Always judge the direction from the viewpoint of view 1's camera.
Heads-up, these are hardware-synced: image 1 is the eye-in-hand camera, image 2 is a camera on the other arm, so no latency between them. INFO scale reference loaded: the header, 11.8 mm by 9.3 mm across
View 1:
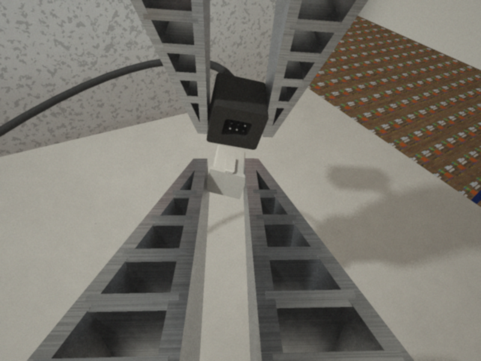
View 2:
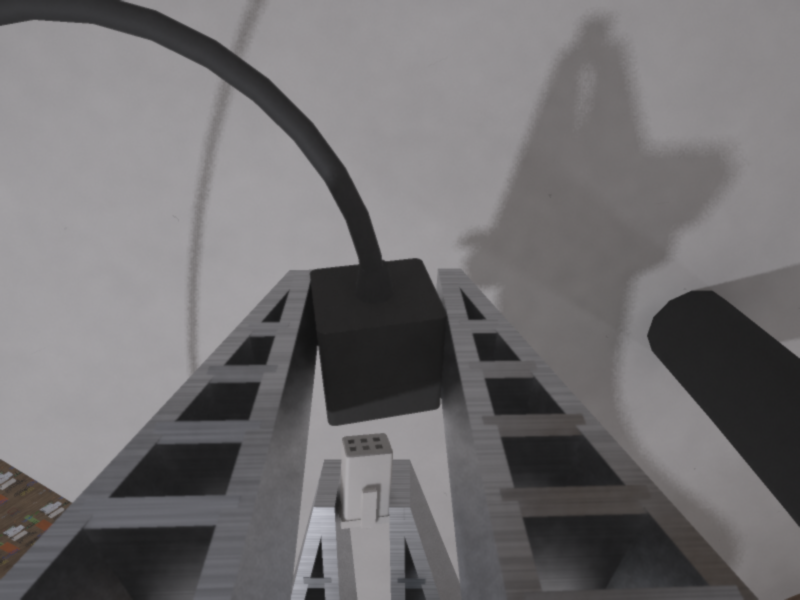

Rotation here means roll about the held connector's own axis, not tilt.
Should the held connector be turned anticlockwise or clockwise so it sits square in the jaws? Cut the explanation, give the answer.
anticlockwise
